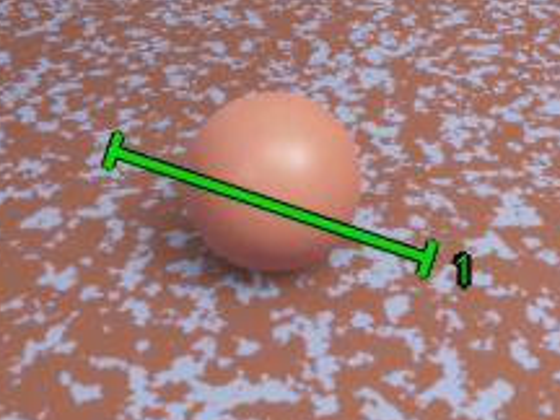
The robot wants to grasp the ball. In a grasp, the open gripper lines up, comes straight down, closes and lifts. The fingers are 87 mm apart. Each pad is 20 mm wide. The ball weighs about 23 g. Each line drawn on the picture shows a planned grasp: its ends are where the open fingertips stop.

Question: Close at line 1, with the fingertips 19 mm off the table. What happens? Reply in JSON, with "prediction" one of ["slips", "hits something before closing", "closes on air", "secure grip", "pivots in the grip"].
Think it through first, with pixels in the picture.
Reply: Open fingertips: (113, 151) and (427, 258)
Way in: clear.
The fingers overlap it by 22 mm from their tips.
Width at the pads: 41 mm
Once gripped, the pads press on it head-on.
Weight: about 23 g
Center of mass: (273, 180), 7 mm horizontally from the middle of where it's gripped
The pads can hold that.
Answer: {"prediction": "secure grip"}
